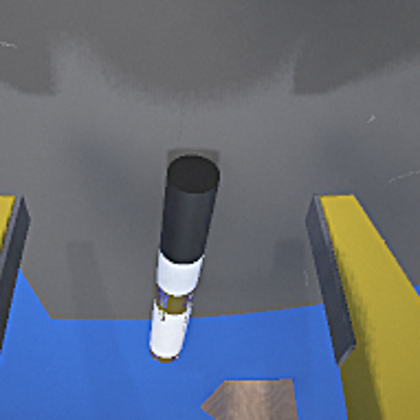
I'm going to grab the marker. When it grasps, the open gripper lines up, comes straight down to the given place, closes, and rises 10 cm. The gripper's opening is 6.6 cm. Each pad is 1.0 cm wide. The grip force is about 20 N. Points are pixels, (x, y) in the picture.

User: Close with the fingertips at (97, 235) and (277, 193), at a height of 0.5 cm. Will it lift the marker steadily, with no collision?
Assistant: Yes
